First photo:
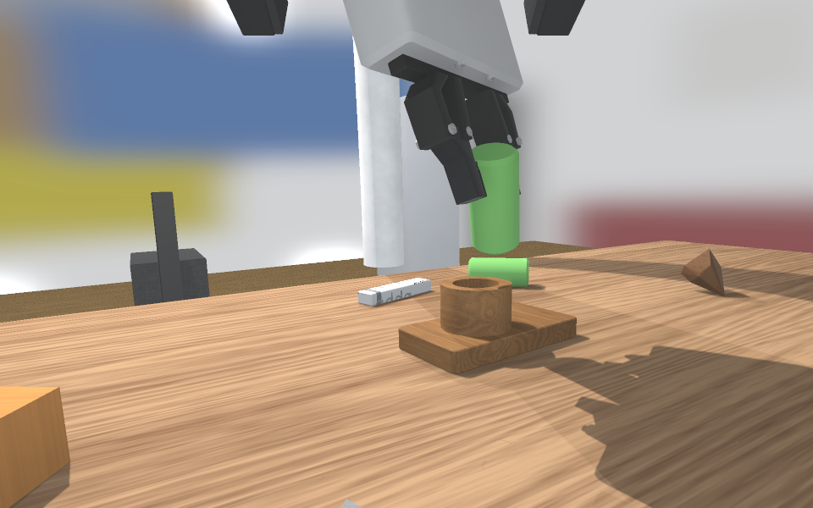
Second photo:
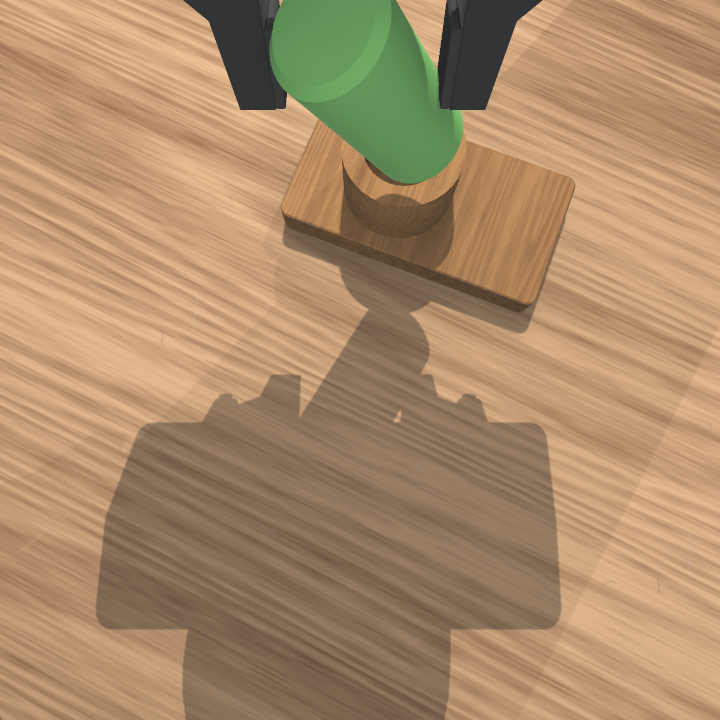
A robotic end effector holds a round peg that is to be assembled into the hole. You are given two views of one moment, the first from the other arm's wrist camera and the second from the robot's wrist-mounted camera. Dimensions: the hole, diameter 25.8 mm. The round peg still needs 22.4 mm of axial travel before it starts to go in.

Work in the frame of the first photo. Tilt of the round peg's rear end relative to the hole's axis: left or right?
left
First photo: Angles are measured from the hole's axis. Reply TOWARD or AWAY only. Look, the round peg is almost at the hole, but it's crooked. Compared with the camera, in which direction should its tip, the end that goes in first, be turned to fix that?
TOWARD
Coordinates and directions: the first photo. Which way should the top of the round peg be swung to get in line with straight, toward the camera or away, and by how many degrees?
Away from the camera, 26°
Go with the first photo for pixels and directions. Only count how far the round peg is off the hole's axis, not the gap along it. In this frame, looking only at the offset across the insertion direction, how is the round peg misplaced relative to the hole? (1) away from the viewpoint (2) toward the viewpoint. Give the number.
2
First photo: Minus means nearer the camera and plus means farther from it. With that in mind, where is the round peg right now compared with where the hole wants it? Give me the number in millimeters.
-2.5 mm
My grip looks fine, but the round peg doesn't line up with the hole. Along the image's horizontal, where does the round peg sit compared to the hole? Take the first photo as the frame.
To the right of it.
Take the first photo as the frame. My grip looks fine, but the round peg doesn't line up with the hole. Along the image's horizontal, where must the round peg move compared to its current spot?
To the left of it.
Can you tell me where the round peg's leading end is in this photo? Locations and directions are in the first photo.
(495, 243)
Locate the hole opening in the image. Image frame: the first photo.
(475, 283)
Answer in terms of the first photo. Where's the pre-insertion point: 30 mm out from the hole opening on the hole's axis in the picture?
(475, 229)
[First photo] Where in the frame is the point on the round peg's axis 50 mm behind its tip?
(491, 156)
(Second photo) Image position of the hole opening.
(403, 147)
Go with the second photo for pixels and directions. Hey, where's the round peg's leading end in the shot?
(418, 138)
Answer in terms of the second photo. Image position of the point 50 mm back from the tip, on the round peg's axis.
(328, 33)
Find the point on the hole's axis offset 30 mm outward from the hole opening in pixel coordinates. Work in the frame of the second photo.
(412, 82)
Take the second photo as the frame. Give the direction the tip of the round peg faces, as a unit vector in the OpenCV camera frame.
[0.43, 0.00, 0.90]
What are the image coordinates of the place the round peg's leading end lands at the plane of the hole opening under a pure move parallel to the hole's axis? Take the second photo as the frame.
(411, 179)
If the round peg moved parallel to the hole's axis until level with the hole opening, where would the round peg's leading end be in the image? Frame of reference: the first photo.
(495, 284)
